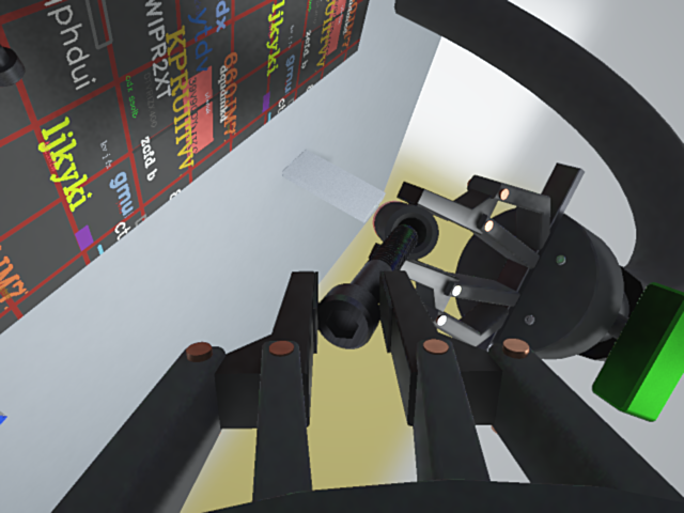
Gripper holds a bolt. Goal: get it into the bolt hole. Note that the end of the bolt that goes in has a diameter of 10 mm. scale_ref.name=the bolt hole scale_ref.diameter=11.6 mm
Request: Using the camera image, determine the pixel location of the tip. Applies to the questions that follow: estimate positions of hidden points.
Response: (404, 237)
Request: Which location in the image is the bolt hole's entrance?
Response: (411, 233)
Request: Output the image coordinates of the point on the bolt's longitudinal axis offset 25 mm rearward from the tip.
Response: (385, 264)
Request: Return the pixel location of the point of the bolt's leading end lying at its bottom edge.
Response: (405, 249)
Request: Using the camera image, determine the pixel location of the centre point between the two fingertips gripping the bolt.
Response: (348, 291)
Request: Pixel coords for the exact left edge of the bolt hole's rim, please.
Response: (396, 233)
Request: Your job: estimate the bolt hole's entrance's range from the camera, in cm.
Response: 17.6 cm
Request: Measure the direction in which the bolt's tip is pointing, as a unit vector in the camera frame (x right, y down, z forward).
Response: [0.36, -0.38, 0.86]
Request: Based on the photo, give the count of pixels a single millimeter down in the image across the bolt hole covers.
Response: 2.7
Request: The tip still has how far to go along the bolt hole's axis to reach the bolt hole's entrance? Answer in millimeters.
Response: Hard to tell when looking along the axis: roughly 0 to 11 mm. A side view would help.
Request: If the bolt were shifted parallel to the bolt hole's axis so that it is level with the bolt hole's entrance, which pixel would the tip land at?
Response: (402, 235)
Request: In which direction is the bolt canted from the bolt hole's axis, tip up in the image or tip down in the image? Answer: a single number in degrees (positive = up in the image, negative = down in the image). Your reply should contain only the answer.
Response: 14
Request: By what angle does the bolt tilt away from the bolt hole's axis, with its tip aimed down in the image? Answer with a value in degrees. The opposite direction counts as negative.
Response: -14
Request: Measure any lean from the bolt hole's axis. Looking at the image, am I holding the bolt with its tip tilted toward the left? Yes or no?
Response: No
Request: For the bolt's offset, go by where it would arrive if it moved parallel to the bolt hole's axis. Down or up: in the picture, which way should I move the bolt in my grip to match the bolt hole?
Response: up
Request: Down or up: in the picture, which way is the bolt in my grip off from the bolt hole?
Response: down
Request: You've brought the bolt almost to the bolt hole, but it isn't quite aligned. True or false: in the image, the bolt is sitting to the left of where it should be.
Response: True
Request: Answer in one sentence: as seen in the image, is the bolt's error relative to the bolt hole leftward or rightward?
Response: Its error is leftward.
